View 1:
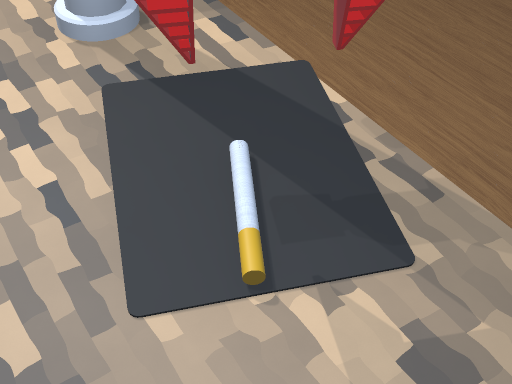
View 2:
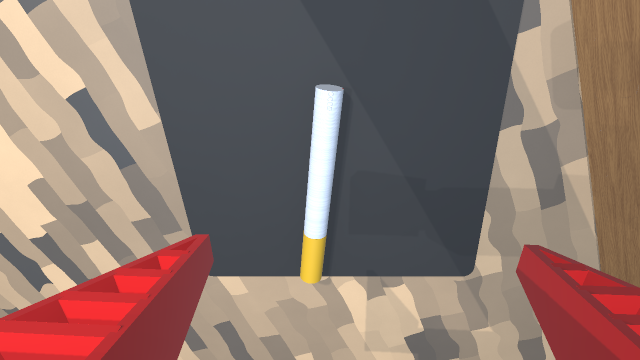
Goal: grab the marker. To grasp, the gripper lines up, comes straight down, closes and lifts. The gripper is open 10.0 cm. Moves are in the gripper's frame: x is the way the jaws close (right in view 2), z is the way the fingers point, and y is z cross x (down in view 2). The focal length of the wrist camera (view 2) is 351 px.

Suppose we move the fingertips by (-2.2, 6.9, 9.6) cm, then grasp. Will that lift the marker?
No.

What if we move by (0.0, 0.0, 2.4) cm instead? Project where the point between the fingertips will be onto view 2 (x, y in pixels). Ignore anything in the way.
(359, 213)

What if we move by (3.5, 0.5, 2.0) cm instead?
(452, 234)

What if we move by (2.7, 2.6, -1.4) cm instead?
(445, 347)

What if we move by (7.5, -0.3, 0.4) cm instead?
(596, 246)
